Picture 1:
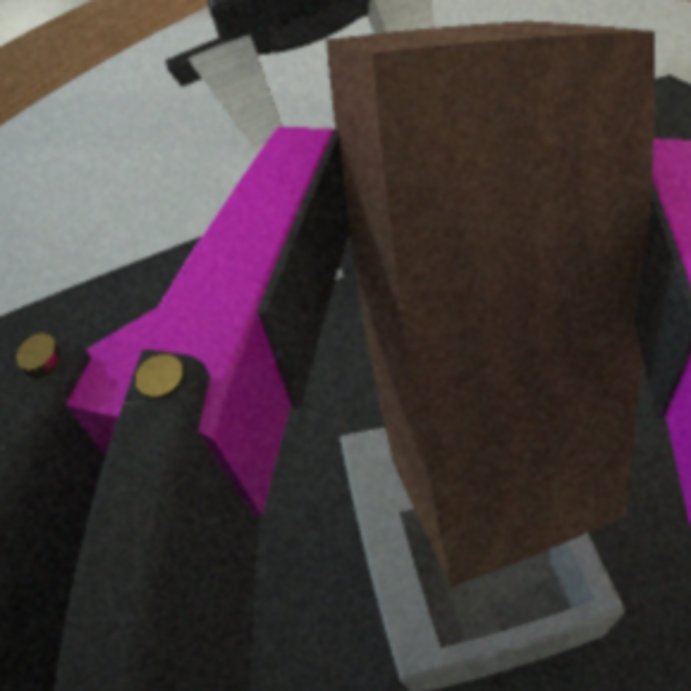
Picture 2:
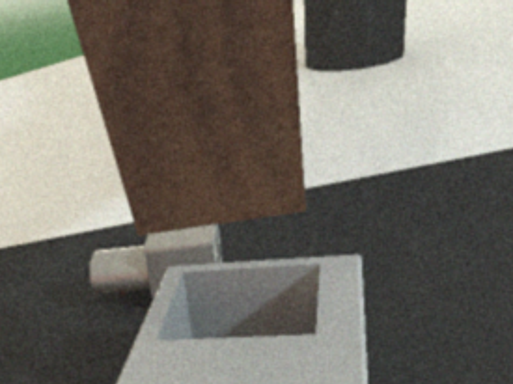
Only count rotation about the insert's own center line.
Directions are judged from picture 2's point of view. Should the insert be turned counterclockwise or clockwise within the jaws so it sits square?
Clockwise
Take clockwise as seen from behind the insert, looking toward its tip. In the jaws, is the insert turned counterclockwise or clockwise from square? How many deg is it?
Counterclockwise, 24 degrees
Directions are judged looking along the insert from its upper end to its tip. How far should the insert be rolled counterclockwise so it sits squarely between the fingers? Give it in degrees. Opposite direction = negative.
-24
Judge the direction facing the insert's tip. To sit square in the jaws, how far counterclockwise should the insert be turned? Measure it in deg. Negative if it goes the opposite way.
+24
